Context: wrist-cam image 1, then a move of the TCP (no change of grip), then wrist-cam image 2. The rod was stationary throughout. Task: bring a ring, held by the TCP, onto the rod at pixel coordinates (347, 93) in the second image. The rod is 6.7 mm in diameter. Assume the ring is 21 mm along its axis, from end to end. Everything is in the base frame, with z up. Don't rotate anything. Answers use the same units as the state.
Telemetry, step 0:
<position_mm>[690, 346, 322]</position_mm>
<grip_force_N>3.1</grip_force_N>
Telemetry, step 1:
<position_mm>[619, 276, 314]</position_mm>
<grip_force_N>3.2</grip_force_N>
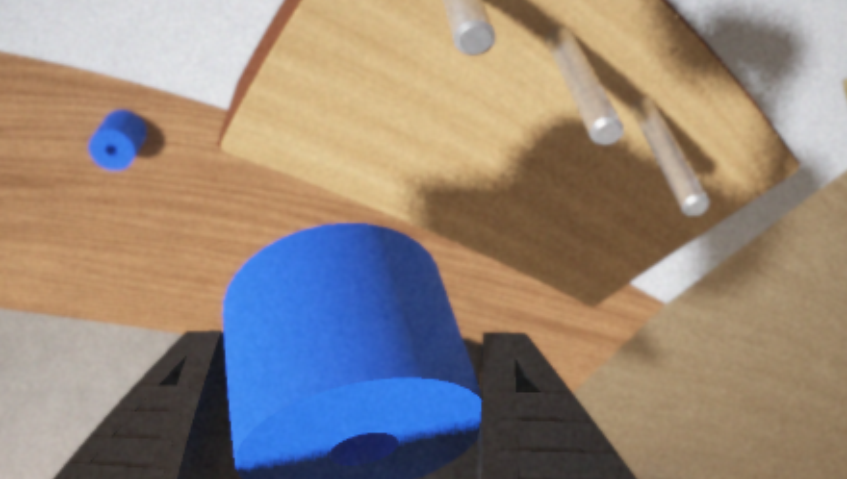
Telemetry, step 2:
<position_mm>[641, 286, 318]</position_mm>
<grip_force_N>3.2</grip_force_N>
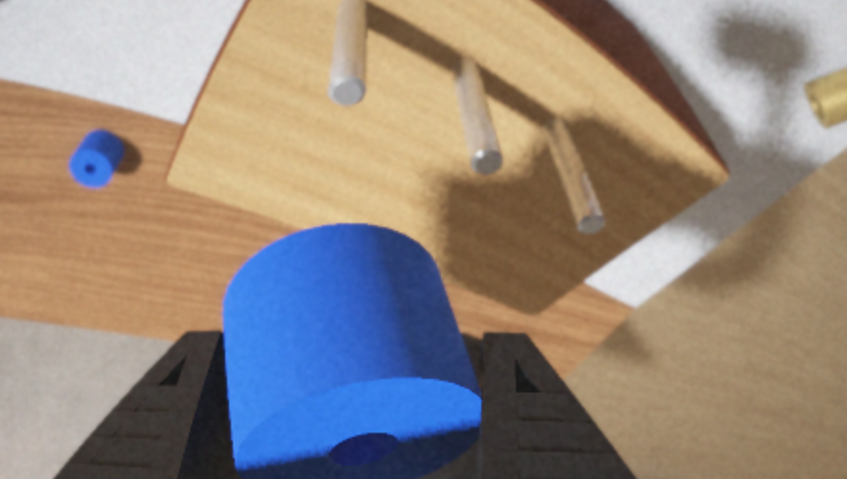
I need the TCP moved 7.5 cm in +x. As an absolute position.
[716, 286, 318]
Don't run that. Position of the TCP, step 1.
[619, 276, 314]
